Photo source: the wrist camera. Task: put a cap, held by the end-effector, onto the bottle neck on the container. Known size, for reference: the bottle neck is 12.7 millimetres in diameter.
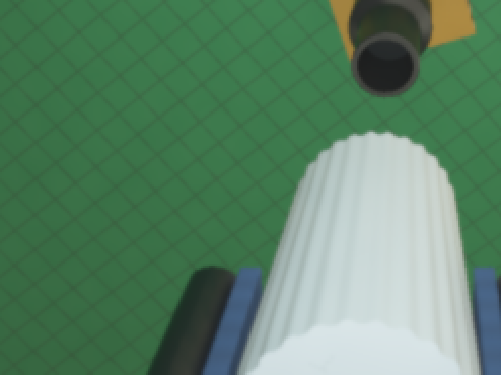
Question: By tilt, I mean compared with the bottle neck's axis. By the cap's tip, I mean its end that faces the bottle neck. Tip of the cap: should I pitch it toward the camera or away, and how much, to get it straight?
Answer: Toward, 7°
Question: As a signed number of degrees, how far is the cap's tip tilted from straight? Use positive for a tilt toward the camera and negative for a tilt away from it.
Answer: -7°
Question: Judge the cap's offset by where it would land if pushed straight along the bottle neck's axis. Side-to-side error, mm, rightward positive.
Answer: 1.0 mm
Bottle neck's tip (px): x=385, y=66
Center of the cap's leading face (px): x=375, y=211
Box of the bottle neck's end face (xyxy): [350, 33, 419, 98]
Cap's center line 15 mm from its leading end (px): x=367, y=300
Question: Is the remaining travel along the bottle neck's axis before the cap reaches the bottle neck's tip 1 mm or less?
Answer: No
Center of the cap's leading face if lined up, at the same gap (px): x=366, y=211
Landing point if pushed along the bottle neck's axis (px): x=391, y=66
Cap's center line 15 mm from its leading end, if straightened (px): x=363, y=316
